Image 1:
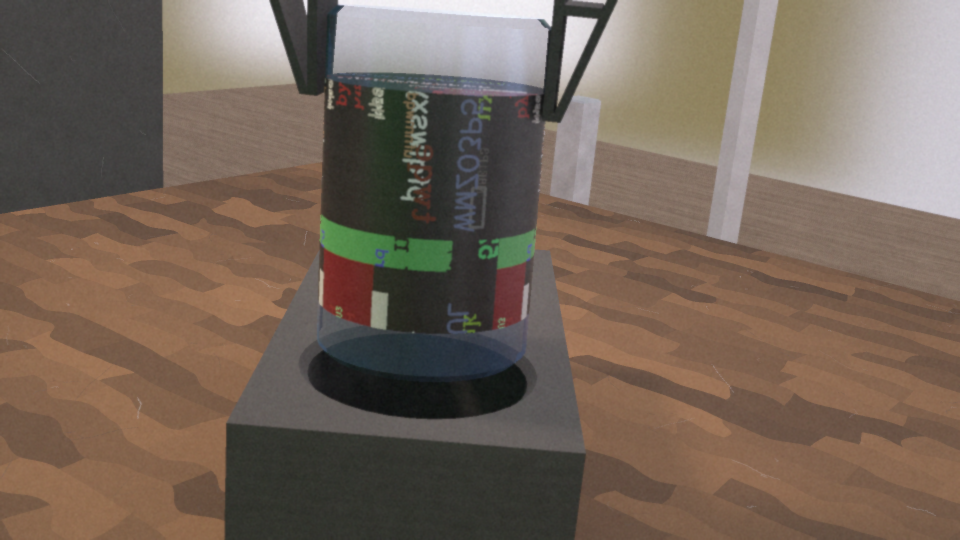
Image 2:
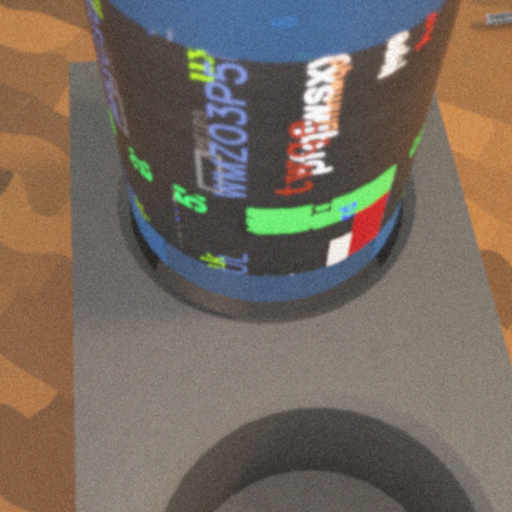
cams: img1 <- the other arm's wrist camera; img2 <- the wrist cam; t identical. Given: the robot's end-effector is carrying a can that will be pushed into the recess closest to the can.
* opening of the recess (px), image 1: (418, 366)
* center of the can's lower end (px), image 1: (421, 348)
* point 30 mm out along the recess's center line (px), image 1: (428, 239)
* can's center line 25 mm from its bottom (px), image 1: (428, 240)
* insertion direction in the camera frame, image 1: [-0.09, 0.95, 0.31]
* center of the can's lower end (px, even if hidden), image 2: (265, 185)
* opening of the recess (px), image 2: (266, 191)
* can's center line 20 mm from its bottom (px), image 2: (268, 114)
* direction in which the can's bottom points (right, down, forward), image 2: [-0.03, 0.43, 0.90]
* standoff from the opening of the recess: 3.8 mm
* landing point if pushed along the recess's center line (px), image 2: (266, 197)
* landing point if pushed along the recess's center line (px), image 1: (420, 363)
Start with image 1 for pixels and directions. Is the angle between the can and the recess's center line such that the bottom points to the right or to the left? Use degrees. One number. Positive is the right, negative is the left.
1
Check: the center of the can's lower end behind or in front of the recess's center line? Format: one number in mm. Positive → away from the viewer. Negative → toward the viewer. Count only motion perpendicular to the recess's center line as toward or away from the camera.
1.4
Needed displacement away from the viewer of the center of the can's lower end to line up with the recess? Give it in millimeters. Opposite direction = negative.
-1.4
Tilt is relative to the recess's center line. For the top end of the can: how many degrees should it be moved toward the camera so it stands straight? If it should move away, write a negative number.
+4°
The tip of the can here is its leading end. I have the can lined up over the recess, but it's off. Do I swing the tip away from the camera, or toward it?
Away from the camera.
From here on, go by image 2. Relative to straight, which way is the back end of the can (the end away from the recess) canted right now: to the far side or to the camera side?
Camera side
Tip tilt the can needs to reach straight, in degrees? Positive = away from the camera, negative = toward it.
-3°
